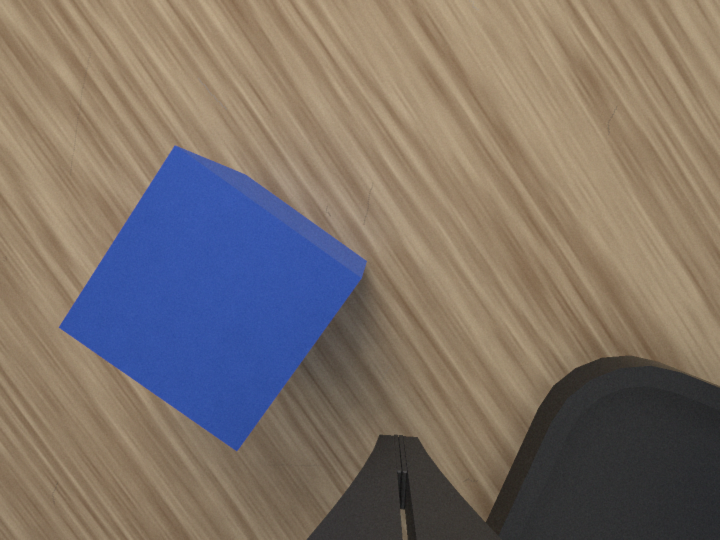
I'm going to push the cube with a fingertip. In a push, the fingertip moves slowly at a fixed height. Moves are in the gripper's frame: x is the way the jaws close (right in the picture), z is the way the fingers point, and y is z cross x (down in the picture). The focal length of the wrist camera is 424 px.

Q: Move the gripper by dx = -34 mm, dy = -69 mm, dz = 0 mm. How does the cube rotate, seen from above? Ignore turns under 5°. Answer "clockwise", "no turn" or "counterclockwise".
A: counterclockwise
